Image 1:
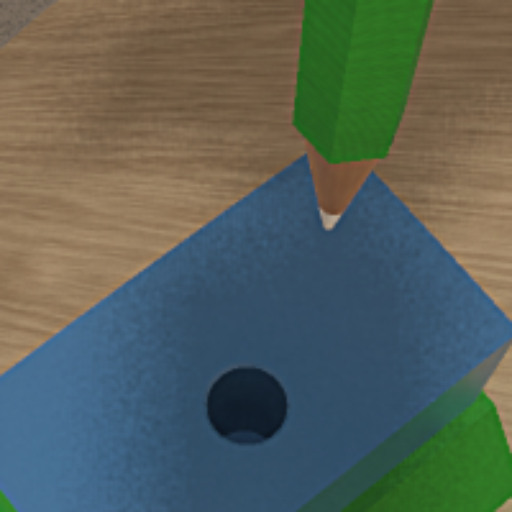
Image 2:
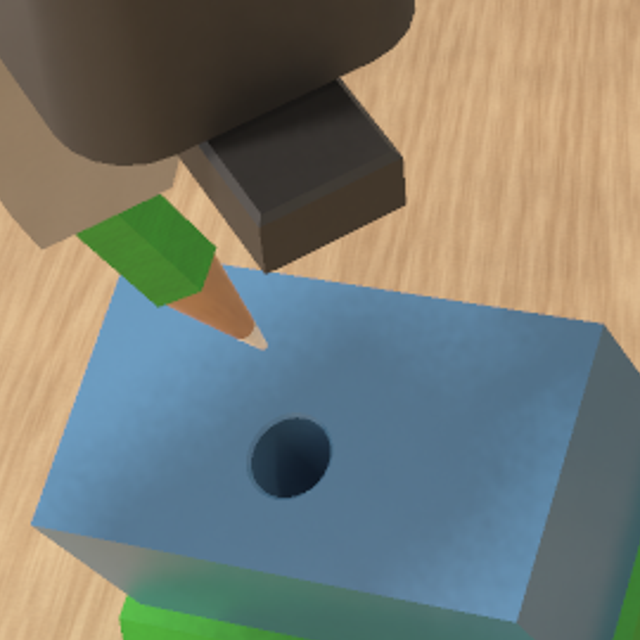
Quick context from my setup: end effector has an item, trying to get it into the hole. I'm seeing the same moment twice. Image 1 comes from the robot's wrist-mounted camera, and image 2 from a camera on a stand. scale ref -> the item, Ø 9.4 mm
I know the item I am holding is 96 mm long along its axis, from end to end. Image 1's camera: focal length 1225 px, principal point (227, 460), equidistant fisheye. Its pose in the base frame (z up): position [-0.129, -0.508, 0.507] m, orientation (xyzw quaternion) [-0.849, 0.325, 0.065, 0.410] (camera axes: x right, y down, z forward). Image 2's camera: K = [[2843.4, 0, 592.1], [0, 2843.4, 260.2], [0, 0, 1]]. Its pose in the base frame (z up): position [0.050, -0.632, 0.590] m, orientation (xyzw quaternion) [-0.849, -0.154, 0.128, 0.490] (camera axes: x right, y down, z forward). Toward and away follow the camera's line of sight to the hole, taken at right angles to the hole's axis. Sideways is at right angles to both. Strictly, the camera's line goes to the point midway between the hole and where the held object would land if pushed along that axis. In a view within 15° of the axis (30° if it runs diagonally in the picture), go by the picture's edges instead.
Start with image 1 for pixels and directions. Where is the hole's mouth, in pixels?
(247, 404)

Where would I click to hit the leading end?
(328, 225)

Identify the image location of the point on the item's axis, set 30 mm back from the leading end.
(358, 65)

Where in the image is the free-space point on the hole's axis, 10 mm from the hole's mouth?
(248, 378)

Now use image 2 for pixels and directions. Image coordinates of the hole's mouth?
(289, 456)

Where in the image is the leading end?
(263, 345)

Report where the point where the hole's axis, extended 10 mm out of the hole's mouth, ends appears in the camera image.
(255, 425)

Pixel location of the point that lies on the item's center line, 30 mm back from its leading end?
(135, 229)

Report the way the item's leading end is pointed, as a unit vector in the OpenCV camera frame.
[0.30, 0.39, 0.87]

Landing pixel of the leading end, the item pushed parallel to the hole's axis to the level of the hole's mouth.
(377, 458)

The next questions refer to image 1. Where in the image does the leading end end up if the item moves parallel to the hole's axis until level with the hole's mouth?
(307, 342)

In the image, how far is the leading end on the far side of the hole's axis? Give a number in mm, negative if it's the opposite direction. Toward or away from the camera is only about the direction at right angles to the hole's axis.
+9

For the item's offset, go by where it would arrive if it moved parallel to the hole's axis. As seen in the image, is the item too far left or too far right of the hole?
Too far right

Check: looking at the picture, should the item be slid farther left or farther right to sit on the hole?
Farther left

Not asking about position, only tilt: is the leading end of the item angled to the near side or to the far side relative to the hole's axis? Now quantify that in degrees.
Far side, 1°

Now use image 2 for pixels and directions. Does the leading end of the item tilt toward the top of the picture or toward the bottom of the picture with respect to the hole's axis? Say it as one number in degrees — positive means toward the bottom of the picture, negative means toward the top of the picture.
-1
